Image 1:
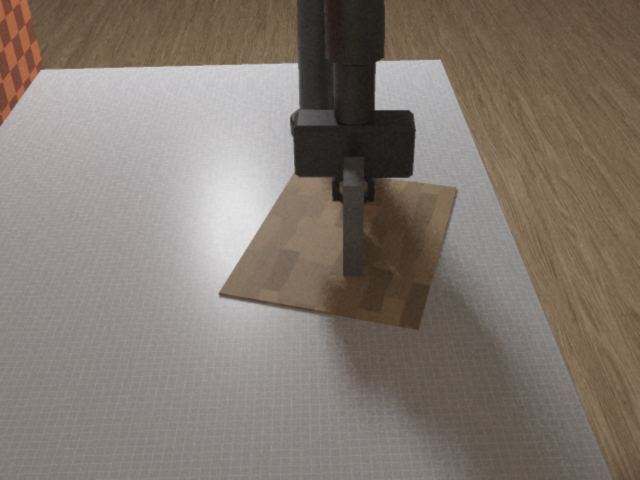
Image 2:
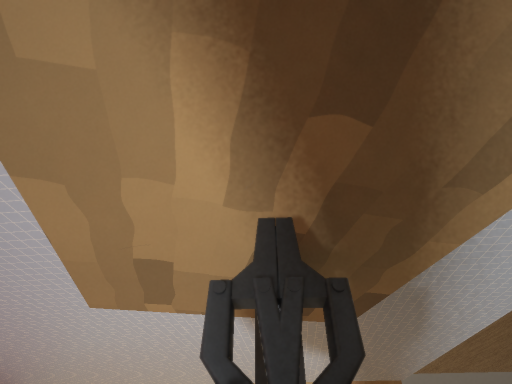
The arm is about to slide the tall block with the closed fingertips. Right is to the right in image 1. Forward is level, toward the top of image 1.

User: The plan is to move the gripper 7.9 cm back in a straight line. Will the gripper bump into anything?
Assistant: Yes
